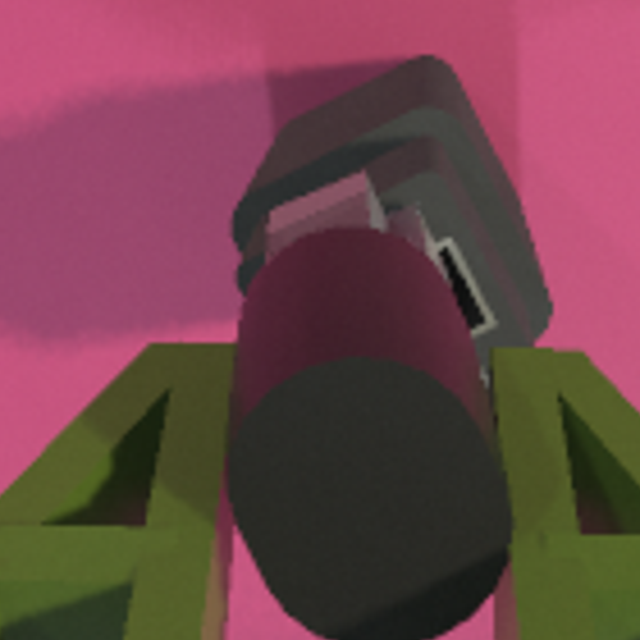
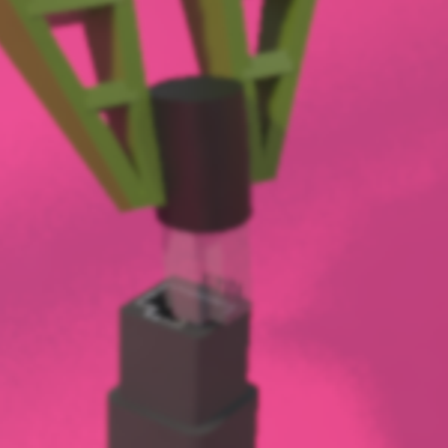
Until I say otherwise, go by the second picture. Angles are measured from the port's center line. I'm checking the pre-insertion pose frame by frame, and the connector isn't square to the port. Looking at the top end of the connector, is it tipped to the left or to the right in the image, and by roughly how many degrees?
To the left, about 5.4°
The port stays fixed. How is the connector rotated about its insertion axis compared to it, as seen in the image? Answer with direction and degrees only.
clockwise 4.2 degrees
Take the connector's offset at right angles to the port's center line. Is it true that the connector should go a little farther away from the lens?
Yes
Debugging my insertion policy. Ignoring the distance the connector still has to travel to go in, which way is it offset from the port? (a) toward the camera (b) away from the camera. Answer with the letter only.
a
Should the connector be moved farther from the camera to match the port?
Yes
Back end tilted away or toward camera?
away
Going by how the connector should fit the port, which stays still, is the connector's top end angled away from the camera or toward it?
The top end is angled 2.4 degrees away from the camera.
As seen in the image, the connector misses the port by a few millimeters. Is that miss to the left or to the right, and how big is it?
To the right, 3.8 mm
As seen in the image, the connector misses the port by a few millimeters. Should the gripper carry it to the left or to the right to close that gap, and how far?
To the left, 3.8 mm
